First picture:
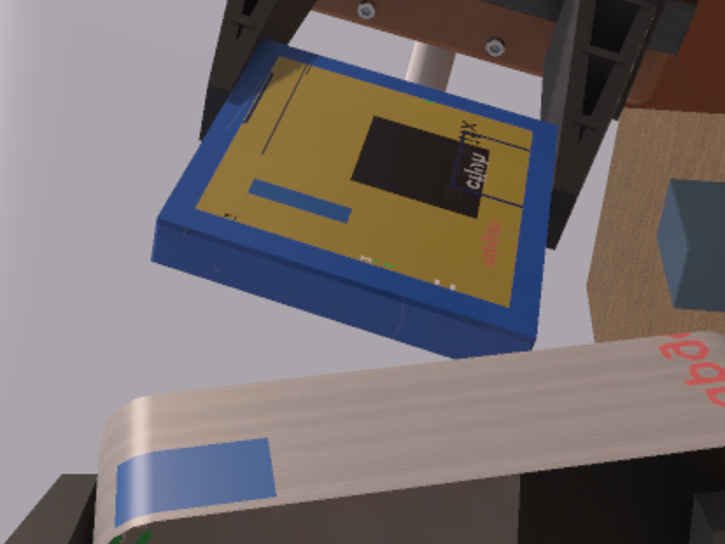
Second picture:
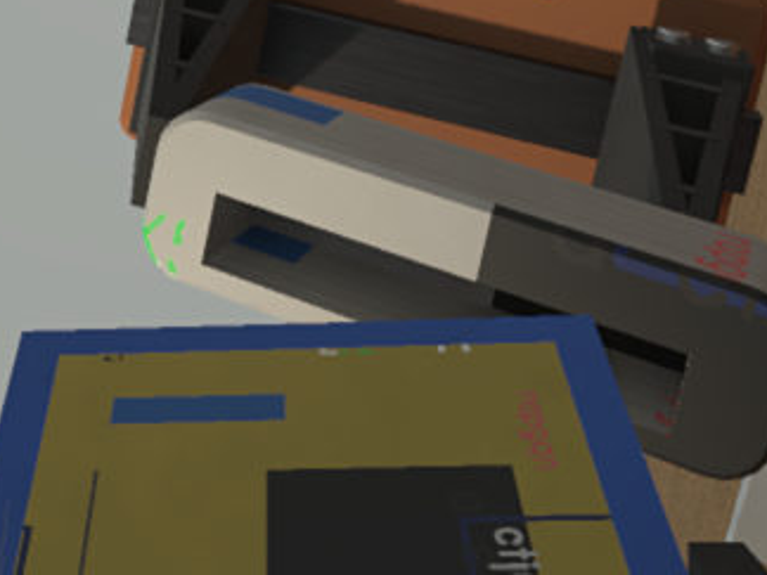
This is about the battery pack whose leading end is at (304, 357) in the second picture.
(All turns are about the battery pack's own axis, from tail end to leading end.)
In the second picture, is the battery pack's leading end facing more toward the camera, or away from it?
Away

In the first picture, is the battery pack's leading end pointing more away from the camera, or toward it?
Toward
